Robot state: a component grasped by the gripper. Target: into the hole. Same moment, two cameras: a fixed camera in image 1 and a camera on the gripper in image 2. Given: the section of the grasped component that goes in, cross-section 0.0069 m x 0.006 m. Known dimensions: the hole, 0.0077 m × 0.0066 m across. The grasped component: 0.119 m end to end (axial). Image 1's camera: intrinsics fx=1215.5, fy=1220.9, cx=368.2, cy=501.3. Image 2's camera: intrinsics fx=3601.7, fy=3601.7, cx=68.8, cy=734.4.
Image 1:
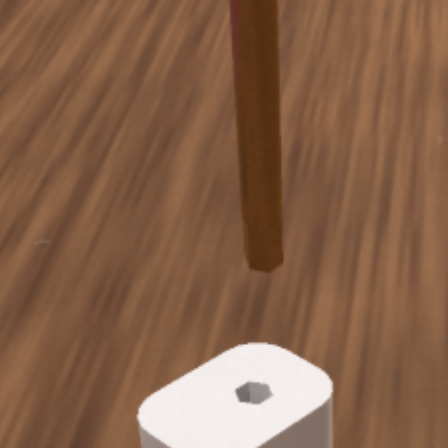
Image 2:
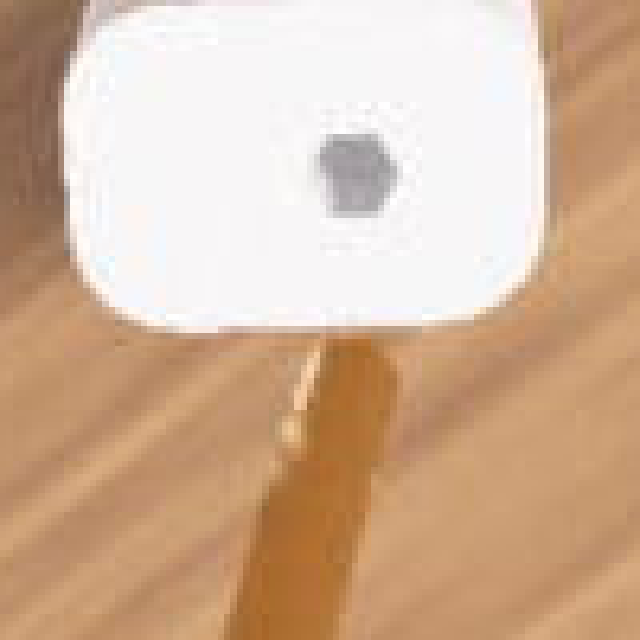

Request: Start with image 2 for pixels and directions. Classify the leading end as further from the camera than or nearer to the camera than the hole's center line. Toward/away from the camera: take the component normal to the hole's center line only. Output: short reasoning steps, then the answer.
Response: Image 2: leading end at [352, 373], hole at [353, 175]
Image 1: leading end at [263, 261], hole at [253, 392]
Let g be the gap along the axis, d the offset away from image 2's camera, and s the offset to the right in image 2
s ≈ 0.3 mm
In image 2 it looks 13.5 mm out along the axis: 0.32 g + 0.95 d = 13.5
In image 1 it looks 22.4 mm out along the axis: 0.8 g - 0.46 d + 0.39 s = 22.4
Solving: g = 30.2 mm, d = 4.0 mm
So: further
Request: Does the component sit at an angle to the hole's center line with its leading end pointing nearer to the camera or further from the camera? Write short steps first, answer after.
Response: Leading end at [352, 373]
20 mm back along its center line: [310, 525]
If it were straight, that would be at [349, 489]
The difference has a component of 38.9 px further from the camera
At about 14.29 px/mm, that's 38.9 / 14.29 = 2.7 mm
Its rear end leans asin(2.7 / 20) = 8° that way, so its leading end points nearer to the camera
So: nearer
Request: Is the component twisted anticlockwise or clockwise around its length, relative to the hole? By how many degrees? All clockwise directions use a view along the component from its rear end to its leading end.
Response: 0°
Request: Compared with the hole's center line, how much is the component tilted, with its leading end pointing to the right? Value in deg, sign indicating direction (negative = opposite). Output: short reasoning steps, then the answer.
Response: Leading end at [352, 373]
20 mm back along its center line: [310, 525]
If it were straight, that would be at [349, 489]
The difference has a component of 37.9 px to the left
At about 15.62 px/mm, that's 37.9 / 15.62 = 2.4 mm
Its rear end leans asin(2.4 / 20) = 7° that way, so its leading end points to the right
So: 7
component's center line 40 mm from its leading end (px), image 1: [255, 53]
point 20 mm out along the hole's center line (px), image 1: [249, 303]
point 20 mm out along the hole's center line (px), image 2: [350, 266]
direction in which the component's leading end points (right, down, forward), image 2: [0.20, -0.57, 0.80]
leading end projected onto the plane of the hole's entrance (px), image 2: [355, 225]
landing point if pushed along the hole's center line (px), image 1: [268, 401]
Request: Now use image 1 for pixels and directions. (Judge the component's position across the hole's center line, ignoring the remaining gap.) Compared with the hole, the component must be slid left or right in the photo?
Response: Left
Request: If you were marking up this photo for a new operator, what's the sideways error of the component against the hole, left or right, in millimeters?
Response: Right, 2.8 mm
